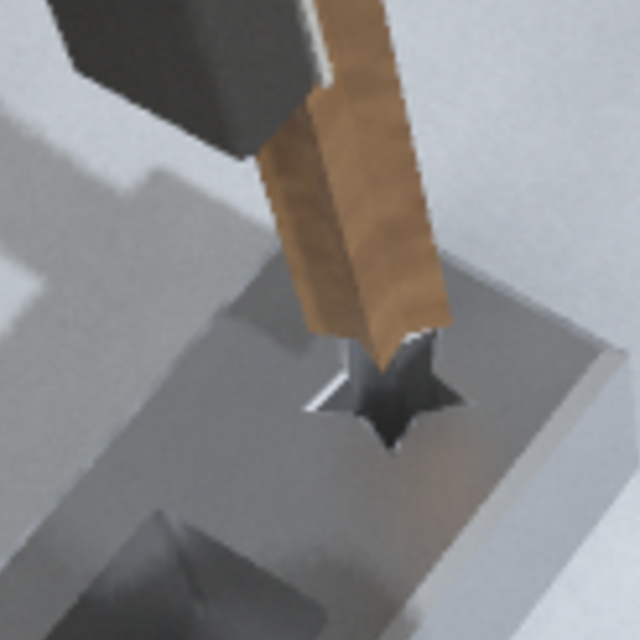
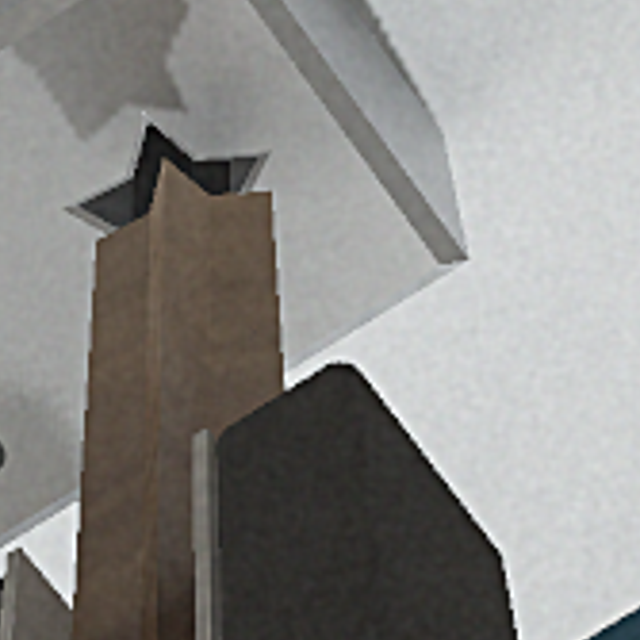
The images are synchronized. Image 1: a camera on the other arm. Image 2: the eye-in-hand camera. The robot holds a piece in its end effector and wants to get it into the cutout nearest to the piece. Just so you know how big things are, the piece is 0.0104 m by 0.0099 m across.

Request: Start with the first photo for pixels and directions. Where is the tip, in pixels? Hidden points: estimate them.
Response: (381, 310)
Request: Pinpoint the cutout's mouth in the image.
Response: (389, 381)
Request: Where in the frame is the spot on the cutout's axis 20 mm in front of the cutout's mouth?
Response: (351, 237)
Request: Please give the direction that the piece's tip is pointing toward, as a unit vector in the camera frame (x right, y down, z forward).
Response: [-0.02, 0.46, 0.89]
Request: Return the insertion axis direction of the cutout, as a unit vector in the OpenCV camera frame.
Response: [-0.02, 0.46, 0.89]
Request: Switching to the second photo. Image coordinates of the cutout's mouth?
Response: (176, 211)
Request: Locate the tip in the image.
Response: (192, 240)
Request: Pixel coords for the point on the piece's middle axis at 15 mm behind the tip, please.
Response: (193, 367)
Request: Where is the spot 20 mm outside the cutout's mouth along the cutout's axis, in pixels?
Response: (175, 374)
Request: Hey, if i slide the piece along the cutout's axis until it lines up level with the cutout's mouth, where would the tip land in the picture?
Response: (192, 185)
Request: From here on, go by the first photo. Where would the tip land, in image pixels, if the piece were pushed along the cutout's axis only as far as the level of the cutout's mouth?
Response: (394, 360)
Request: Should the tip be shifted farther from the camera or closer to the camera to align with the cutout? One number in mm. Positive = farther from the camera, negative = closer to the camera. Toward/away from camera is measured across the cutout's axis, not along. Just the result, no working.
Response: -1.7
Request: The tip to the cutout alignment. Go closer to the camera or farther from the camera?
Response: closer
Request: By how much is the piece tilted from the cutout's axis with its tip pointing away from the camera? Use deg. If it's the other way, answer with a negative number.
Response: 0.0
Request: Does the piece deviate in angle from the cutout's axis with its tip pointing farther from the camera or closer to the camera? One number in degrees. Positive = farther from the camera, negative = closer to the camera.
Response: 0.0
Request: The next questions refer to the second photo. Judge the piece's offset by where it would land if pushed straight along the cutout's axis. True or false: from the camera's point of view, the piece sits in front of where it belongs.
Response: True
